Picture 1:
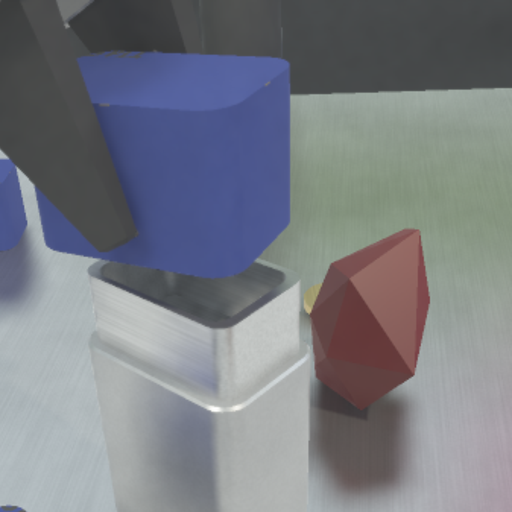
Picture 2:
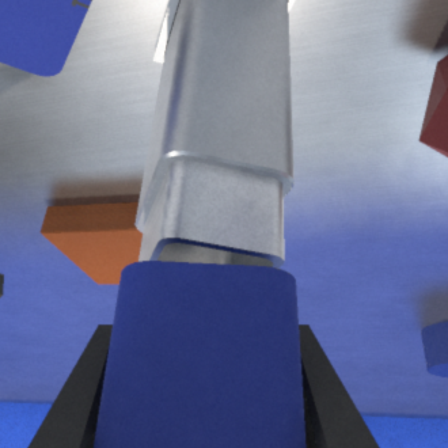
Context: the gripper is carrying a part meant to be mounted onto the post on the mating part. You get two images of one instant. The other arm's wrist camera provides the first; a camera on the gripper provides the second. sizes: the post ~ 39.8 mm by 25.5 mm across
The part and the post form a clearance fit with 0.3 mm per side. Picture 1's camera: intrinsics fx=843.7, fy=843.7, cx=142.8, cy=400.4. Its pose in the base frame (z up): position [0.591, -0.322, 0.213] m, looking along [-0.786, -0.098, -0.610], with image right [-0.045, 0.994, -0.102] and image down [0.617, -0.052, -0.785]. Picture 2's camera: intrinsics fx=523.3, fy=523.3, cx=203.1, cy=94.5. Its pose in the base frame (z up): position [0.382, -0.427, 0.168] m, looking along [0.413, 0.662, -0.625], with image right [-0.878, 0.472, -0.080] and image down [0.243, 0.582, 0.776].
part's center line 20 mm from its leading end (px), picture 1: (156, 133)
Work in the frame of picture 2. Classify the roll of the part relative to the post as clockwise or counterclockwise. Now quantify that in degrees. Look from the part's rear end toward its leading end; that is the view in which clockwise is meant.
15° counterclockwise
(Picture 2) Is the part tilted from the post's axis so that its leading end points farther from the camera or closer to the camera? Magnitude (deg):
1° farther
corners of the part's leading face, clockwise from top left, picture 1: (32, 247), (112, 189), (300, 214), (234, 284)
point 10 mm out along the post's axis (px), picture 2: (197, 328)
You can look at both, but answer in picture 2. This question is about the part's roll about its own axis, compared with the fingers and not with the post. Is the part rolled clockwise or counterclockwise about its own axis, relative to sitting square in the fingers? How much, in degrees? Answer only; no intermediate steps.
0°
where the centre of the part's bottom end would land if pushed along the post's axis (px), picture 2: (210, 270)
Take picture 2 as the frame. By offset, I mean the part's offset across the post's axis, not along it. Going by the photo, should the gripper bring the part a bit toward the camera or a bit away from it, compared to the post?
A bit away from the camera, 6.1 mm.
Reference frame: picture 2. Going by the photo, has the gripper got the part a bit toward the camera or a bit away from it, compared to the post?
A bit toward the camera, 6.1 mm.
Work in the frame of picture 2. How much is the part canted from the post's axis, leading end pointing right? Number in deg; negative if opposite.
-1
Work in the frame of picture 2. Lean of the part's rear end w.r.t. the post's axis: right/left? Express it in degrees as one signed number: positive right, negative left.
1
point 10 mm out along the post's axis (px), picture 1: (186, 228)
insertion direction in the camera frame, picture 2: [0.08, -0.78, 0.63]
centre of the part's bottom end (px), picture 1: (166, 231)
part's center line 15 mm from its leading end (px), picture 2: (204, 391)
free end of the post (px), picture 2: (201, 279)
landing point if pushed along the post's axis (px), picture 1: (169, 263)
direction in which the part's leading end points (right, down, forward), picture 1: [0.10, 0.80, 0.59]
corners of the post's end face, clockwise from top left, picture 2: (161, 234), (290, 257), (230, 313), (131, 297)
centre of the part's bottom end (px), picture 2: (208, 307)
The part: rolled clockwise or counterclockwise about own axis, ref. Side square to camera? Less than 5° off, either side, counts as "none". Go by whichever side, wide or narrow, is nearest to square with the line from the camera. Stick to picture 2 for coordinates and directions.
none
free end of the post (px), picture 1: (190, 273)
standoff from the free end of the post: 7.5 mm
